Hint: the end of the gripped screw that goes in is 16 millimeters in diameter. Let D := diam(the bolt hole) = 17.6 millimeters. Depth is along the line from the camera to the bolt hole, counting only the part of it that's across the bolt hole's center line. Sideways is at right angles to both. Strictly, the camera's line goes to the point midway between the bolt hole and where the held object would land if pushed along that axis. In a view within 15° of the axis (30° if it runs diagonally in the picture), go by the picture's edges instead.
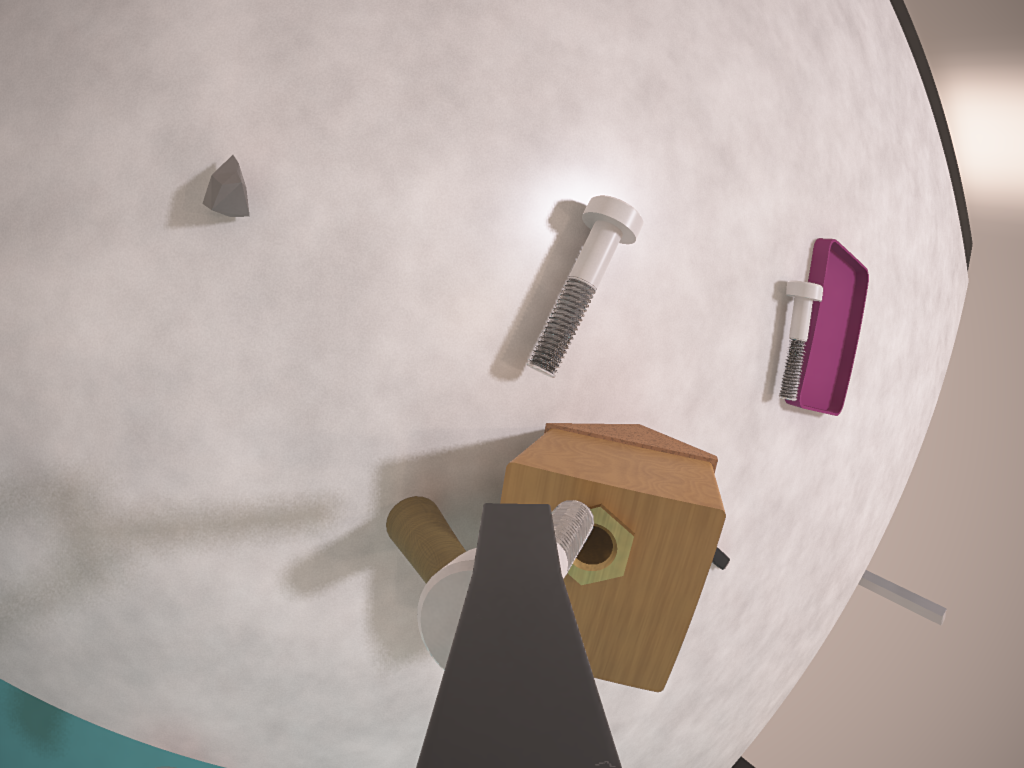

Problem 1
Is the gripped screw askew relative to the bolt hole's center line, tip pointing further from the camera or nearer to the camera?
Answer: further
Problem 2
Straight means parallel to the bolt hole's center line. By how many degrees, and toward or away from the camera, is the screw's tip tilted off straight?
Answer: 6.5 degrees, away from the camera.
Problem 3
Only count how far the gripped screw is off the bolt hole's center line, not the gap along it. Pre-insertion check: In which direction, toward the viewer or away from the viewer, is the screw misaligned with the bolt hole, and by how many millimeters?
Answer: Toward the viewer, 14 mm
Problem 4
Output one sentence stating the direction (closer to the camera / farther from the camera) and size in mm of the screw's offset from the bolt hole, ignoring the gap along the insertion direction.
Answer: The screw is 14 mm closer to the camera.
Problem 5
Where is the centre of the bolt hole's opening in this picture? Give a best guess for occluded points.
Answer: (590, 547)
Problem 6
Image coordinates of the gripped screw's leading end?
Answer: (572, 520)
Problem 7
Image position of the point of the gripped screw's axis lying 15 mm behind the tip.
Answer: (564, 531)
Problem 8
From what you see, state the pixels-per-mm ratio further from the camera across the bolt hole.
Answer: 2.2
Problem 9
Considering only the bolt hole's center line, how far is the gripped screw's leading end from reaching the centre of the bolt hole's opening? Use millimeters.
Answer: 15 mm
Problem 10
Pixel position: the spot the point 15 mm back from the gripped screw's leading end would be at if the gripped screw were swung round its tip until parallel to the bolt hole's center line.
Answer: (564, 536)
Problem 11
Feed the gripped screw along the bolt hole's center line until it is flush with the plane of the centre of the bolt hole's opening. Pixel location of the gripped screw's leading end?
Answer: (579, 507)
